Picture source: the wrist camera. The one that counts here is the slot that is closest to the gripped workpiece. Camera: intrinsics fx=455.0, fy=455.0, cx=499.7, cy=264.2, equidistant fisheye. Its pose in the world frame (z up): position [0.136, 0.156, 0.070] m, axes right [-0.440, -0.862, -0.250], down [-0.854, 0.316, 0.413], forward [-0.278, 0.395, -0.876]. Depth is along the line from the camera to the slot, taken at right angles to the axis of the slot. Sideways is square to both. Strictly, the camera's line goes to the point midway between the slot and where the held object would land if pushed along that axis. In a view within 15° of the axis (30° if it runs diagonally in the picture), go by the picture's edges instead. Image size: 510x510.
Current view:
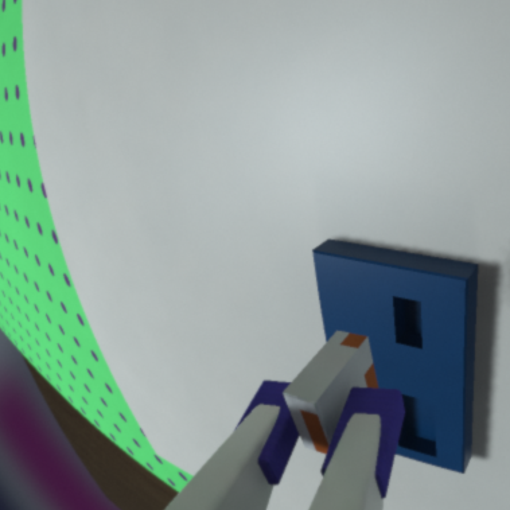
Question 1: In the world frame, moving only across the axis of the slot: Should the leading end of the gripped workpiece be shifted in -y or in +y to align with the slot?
+y

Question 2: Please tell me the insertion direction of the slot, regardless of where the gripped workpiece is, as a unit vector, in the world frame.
[0.00, 0.00, -1.00]

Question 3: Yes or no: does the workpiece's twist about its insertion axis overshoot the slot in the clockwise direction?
No

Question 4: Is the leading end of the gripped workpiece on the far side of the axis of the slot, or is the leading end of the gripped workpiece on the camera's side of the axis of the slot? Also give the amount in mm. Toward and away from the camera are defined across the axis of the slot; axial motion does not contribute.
Camera's side, 11.0 mm

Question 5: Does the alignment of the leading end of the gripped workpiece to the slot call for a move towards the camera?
No

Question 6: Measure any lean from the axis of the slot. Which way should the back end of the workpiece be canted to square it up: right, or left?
It should be canted left.
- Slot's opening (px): [407, 323]
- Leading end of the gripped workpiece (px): [359, 360]
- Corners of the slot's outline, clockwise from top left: [392, 295], [420, 301], [422, 349], [395, 342]
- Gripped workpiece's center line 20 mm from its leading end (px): [312, 422]
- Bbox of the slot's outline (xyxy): [392, 295, 422, 349]
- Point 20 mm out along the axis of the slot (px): [376, 363]
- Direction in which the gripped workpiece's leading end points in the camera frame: [0.23, -0.44, 0.86]
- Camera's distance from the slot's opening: 13.3 cm
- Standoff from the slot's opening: 32.6 mm
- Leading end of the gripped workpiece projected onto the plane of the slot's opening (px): [417, 292]
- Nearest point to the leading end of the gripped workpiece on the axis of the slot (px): [352, 393]
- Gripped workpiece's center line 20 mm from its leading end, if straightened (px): [310, 419]
